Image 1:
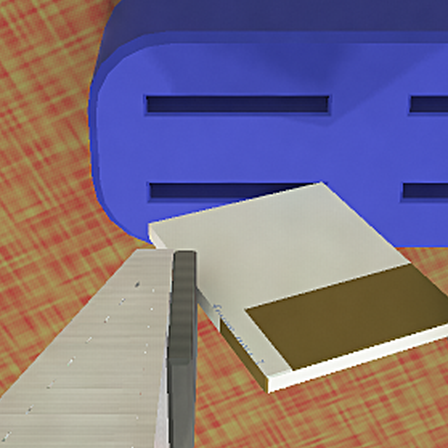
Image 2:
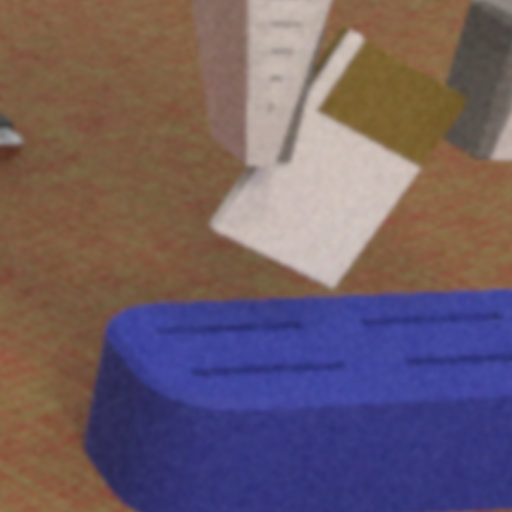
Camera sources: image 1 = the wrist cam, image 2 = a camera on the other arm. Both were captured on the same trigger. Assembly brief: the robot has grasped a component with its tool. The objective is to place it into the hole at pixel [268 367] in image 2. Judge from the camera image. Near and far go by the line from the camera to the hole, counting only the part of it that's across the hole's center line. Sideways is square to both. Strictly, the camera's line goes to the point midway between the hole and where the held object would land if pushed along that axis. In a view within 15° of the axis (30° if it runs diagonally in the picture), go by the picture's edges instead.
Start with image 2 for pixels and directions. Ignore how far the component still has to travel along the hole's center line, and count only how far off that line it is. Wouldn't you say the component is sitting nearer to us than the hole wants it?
No
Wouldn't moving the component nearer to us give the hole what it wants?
Yes
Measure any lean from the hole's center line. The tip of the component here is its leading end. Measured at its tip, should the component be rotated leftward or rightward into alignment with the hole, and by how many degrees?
Rightward, 21°
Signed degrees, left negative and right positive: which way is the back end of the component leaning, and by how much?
+21°
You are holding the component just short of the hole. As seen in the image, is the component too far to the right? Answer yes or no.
No
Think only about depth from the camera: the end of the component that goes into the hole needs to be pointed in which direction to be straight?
Away from the camera
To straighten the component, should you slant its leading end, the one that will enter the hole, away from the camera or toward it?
away
